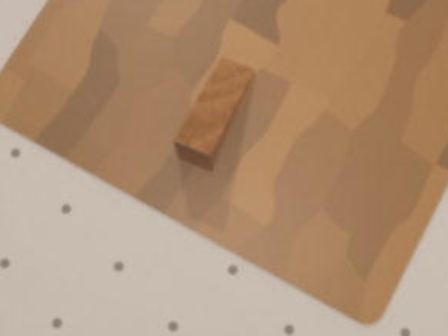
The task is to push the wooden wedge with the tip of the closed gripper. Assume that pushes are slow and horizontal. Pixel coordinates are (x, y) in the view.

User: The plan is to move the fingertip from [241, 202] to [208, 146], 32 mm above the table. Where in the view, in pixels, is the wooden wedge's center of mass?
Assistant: [210, 122]

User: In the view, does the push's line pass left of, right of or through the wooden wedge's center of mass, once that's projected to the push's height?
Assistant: Left of it

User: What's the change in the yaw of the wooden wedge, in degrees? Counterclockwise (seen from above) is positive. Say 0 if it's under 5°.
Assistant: -11
